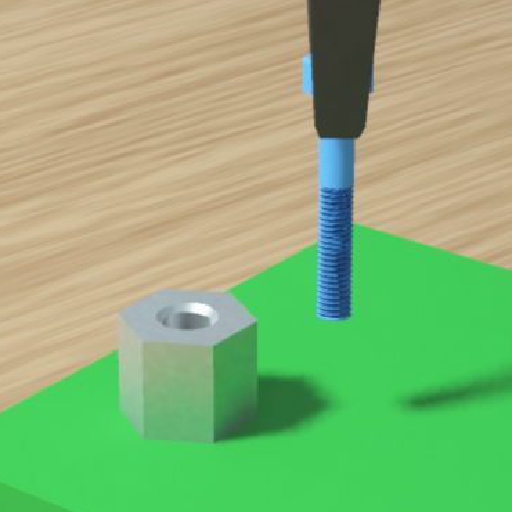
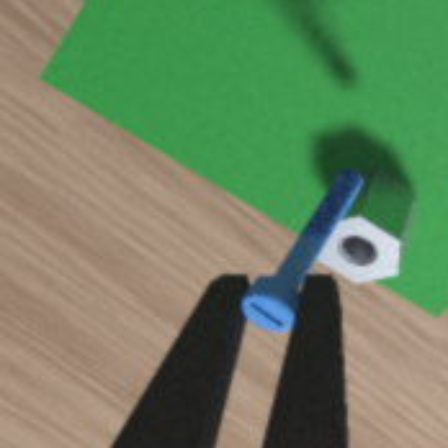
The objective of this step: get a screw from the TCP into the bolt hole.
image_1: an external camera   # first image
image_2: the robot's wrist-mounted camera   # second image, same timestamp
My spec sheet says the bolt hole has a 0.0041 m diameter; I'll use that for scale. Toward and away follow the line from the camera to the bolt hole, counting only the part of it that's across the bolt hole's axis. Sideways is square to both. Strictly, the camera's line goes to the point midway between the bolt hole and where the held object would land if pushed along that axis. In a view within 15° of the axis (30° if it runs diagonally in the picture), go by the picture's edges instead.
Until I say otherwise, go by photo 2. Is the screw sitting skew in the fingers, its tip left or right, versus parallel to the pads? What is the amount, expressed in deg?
15° right

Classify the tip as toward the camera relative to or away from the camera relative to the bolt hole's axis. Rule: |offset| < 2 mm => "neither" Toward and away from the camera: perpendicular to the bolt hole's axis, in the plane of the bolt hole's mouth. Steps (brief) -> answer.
Photo 2: tip at (351, 177), bolt hole at (357, 250)
Photo 1: tip at (334, 316), bolt hole at (187, 316)
Let g be the gap along the axis, d the offset away from photo 2's camera, and s the offset to the right in photo 2
s ≈ -3.7 mm
In photo 2 it looks -7.7 mm out along the axis: 0.74 g + 0.68 d + 0.01 s = -7.7
In photo 1 it looks 12.2 mm across the axis (right is positive): -0.93 d - 0.37 s = 12.2
Solving: g = 0.3 mm, d = -11.6 mm
Answer: Toward

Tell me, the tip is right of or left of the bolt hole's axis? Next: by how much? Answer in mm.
3.7 mm left

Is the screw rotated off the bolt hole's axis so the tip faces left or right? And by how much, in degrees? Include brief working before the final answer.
Tip at (351, 177)
20 mm back along its center line: (273, 301)
If it were straight, that would be at (300, 306)
The difference has a component of 27.0 px left
At about 10.06 px/mm, that's 27.0 / 10.06 = 2.7 mm
Its tail end leans asin(2.7 / 20) = 8° that way, so its tip points right
Answer: 8° right
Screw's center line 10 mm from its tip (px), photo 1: (336, 199)
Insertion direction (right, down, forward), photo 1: [-0.01, 0.88, 0.47]
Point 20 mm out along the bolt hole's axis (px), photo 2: (311, 380)
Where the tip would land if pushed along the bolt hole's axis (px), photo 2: (351, 175)
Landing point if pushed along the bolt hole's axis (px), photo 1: (334, 319)

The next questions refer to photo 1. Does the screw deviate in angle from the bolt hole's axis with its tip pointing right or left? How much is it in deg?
0°
